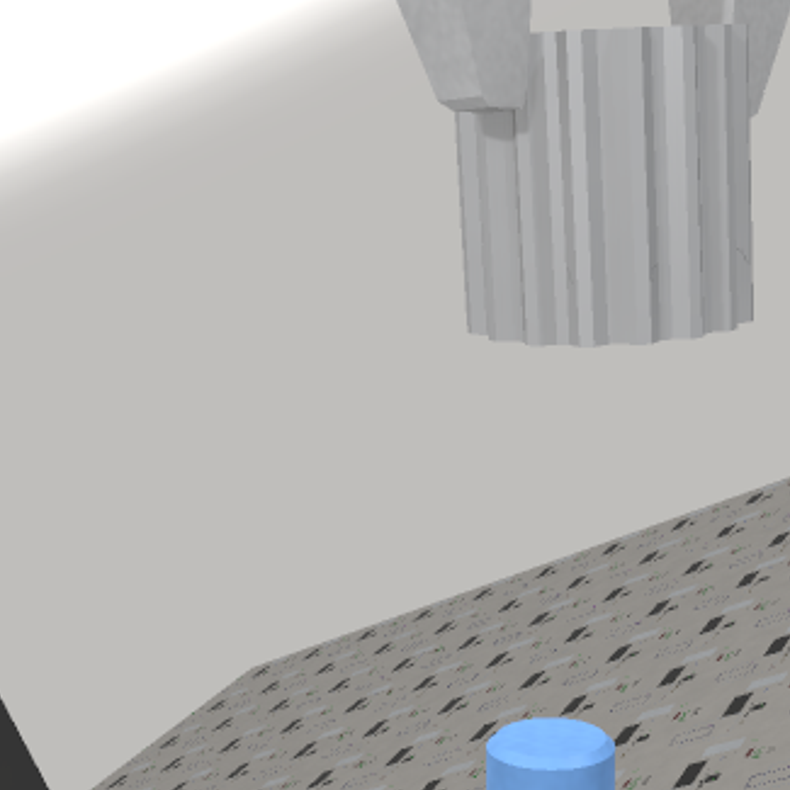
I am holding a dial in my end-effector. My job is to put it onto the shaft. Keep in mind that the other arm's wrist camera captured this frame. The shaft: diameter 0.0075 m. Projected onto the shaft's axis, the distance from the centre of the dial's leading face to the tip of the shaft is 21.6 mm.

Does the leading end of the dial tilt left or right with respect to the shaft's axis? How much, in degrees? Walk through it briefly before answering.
Leading end at (609, 320)
20 mm back along its center line: (599, 58)
If it were straight, that would be at (612, 58)
The difference has a component of 13.3 px left
At about 13.22 px/mm, that's 13.3 / 13.22 = 1.0 mm
Its tail end leans asin(1.0 / 20) = 3° that way, so its leading end points right
=> right, 3 deg
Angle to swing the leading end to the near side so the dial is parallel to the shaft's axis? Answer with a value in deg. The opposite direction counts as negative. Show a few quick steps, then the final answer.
Leading end at (609, 320)
20 mm back along its center line: (599, 58)
If it were straight, that would be at (612, 58)
The difference has a component of 1.8 px to the near side
At about 1.12 px/mm, that's 1.8 / 1.12 = 1.6 mm
Its tail end leans asin(1.6 / 20) = 5° that way, so its leading end points to the far side
=> 5
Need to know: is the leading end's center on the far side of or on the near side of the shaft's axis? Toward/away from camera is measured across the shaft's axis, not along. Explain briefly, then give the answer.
Leading end at (609, 320), shaft at (551, 736)
Gap along the axis ≈ 21.6 mm
Pushed straight on, it lands at (606, 590)
Its miss has a component of 143.5 px to the far side
Scale that way ≈ 4.38 px/mm
Offset = 143.5 / 4.38 = 32.8 mm
=> far side
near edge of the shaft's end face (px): (549, 757)
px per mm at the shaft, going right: 17.2
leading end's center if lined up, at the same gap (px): (553, 369)
